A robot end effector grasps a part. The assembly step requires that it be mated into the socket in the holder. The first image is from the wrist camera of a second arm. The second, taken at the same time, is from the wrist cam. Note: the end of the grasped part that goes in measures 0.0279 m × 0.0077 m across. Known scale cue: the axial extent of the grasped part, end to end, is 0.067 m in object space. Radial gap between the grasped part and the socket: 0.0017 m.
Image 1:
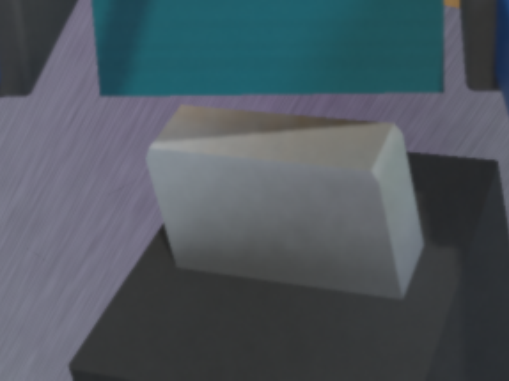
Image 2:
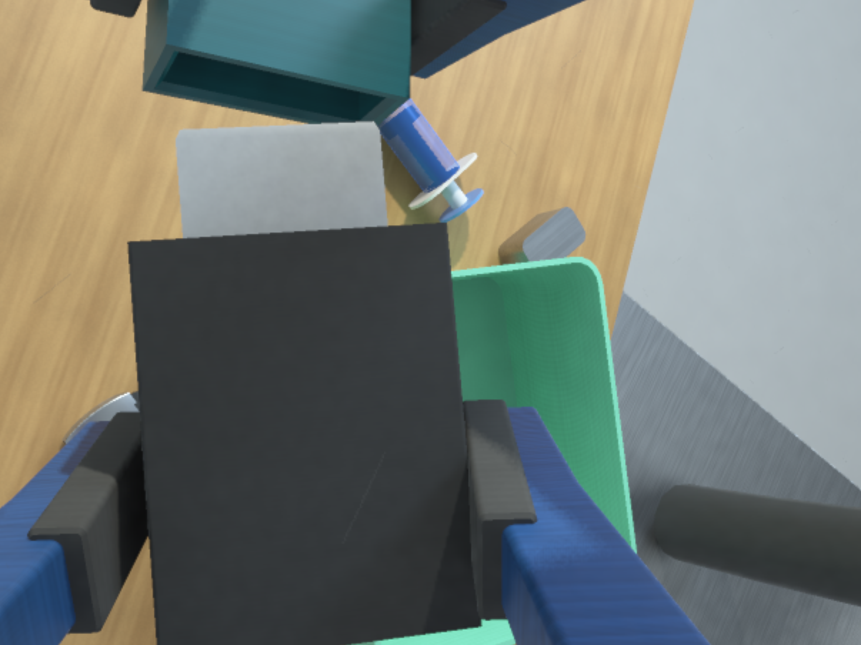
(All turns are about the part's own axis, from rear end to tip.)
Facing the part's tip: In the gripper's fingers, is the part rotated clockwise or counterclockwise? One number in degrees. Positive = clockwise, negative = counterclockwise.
-9.5
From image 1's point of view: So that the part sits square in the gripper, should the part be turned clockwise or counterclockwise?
clockwise
